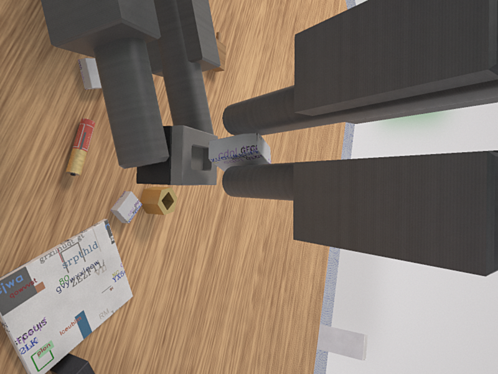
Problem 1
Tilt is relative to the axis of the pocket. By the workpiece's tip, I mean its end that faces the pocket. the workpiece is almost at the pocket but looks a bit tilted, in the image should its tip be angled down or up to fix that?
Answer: its tip should be angled up.
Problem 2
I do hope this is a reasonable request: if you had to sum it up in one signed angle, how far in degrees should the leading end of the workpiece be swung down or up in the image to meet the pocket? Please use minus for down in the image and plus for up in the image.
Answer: +11°
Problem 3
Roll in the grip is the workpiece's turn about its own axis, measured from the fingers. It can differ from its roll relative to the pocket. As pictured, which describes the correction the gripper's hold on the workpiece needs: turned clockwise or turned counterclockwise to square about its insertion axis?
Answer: It needs to be turned counterclockwise.
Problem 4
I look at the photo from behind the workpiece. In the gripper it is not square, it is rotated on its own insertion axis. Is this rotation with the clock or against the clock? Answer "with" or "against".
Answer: with
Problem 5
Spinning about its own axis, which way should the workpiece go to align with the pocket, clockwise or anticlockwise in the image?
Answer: It should go anticlockwise.
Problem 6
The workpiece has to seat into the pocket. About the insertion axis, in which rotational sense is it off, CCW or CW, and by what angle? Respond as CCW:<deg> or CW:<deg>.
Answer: CW:18
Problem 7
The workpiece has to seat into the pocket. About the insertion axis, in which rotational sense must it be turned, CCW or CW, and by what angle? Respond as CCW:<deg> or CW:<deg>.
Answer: CCW:18
